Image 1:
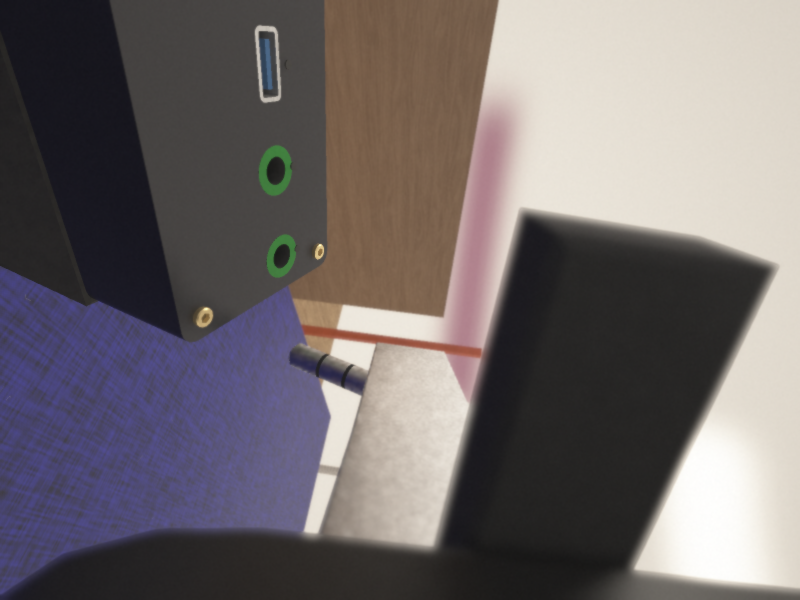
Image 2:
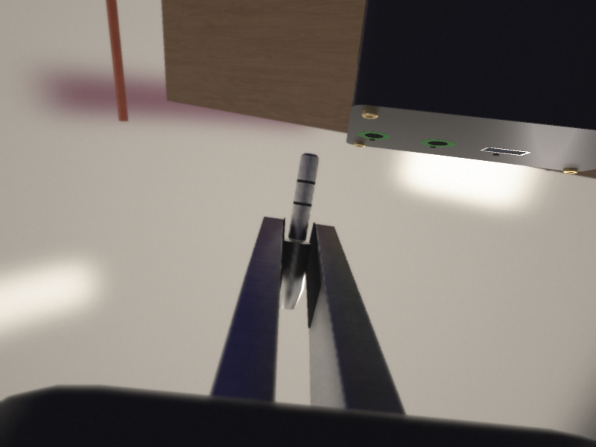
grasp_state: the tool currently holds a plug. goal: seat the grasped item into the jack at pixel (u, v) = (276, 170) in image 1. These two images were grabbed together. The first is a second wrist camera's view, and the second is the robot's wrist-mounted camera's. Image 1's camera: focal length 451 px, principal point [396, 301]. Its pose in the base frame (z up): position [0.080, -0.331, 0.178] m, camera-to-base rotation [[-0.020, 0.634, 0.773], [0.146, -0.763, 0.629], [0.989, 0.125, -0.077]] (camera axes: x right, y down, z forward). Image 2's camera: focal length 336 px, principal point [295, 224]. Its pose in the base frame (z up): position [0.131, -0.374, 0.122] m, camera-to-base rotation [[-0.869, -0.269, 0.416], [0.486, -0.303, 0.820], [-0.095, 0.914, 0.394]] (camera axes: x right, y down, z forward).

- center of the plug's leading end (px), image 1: [294, 353]
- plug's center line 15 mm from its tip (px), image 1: [342, 373]
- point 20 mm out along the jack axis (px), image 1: [346, 187]
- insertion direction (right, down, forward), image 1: [-0.88, -0.29, 0.37]
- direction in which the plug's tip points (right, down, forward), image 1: [-0.89, -0.30, 0.35]
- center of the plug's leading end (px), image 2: [310, 154]
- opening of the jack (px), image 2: [437, 143]
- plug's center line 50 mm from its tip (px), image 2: [287, 297]
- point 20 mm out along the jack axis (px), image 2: [428, 199]
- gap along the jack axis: 11.2 mm
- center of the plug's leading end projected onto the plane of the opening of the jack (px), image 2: [315, 121]
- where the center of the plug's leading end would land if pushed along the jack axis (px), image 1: [260, 339]
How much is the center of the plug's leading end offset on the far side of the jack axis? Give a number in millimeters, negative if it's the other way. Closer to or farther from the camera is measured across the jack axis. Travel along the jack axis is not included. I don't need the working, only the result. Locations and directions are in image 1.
15.2
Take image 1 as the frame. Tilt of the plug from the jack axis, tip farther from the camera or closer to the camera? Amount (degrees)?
closer, 1 deg
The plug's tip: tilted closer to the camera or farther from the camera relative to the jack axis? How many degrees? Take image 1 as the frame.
closer, 1 deg
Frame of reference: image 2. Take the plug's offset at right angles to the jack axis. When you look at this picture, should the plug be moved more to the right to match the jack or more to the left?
right
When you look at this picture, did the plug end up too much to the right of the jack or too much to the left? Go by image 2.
left
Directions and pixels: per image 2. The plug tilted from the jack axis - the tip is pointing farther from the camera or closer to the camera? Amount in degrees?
closer, 1 deg
